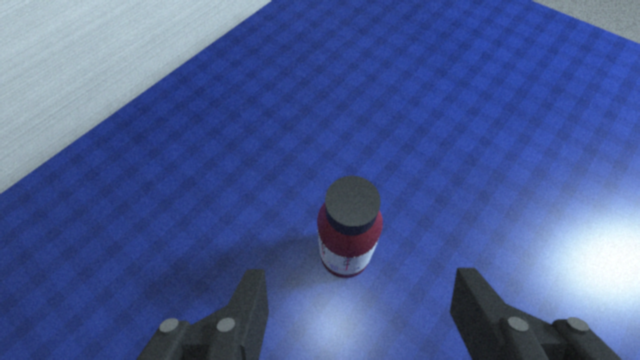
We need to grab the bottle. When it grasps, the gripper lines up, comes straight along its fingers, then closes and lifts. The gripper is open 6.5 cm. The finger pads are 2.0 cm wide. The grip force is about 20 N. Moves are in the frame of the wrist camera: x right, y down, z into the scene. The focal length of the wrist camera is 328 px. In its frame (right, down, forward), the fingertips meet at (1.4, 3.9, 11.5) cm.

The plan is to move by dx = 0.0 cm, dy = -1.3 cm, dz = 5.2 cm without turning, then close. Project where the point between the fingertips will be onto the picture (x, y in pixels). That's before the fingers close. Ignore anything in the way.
(347, 232)

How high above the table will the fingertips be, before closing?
9.2 cm

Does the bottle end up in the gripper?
No

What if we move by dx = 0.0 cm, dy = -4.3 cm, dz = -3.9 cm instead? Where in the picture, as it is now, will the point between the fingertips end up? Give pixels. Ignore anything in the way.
(380, 165)

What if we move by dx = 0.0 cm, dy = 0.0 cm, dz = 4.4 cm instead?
(347, 260)
